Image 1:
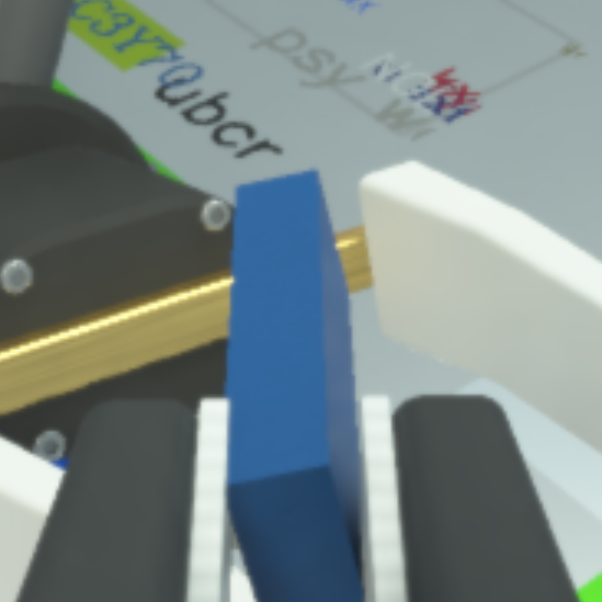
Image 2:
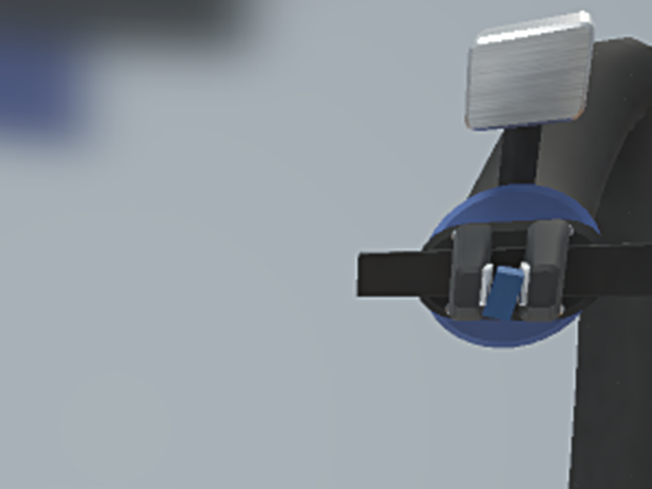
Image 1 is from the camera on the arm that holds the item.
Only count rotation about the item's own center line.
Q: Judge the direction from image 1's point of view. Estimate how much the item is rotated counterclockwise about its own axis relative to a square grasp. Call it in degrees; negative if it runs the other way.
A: 12.5
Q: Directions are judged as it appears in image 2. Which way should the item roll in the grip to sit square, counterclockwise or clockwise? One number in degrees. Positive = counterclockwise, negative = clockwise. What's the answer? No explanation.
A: 12.5
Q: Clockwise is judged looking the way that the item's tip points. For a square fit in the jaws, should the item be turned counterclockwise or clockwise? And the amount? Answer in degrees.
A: clockwise, 12.5°
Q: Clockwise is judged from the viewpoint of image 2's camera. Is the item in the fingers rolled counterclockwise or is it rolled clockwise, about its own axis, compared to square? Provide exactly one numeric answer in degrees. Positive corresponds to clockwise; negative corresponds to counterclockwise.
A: 12.5
